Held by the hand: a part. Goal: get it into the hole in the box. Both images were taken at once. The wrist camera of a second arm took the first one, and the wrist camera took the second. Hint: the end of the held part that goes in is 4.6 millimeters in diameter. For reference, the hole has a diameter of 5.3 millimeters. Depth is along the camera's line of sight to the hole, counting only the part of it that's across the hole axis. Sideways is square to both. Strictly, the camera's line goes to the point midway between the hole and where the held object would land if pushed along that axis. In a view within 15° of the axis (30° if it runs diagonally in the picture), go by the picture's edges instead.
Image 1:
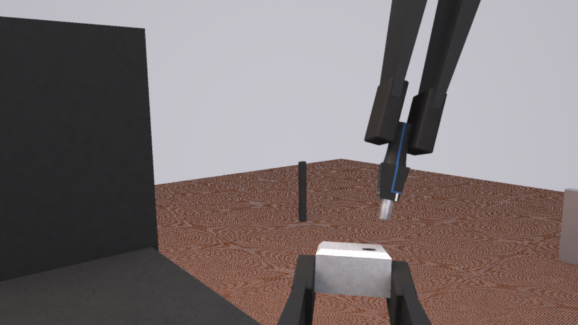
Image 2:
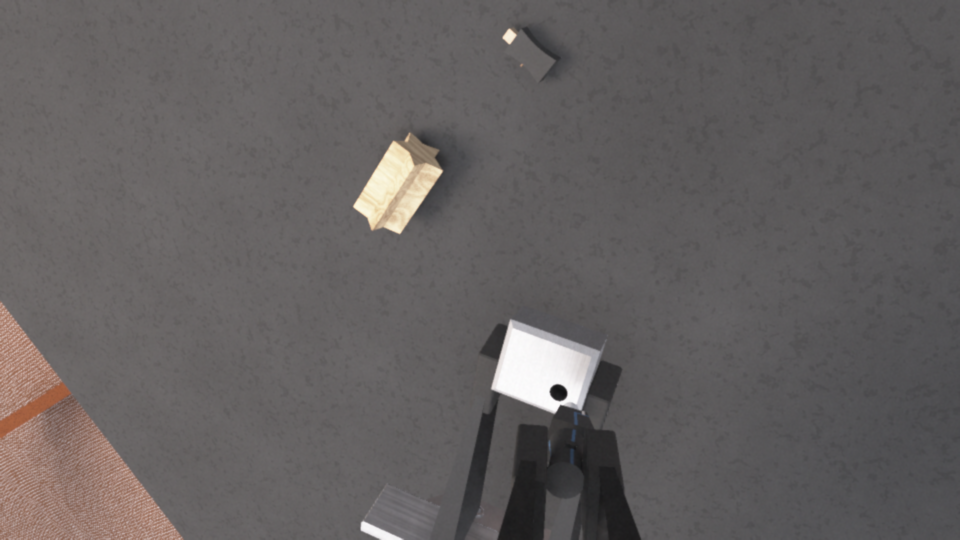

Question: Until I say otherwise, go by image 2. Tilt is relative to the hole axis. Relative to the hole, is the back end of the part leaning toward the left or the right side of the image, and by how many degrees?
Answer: Toward the right side, 8 degrees
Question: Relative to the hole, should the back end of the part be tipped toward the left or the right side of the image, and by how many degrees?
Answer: Toward the left side, 8 degrees
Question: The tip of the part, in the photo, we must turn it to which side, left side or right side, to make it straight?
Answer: right
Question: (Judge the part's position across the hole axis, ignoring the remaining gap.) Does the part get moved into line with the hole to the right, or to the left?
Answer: left
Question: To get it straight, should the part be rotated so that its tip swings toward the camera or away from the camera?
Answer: Toward the camera
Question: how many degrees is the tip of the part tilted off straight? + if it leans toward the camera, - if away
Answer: -5°
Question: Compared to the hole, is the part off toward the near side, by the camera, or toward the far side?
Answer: Toward the near side, 3.2 mm.
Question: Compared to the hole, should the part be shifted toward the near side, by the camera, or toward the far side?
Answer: Toward the far side, 3.2 mm.
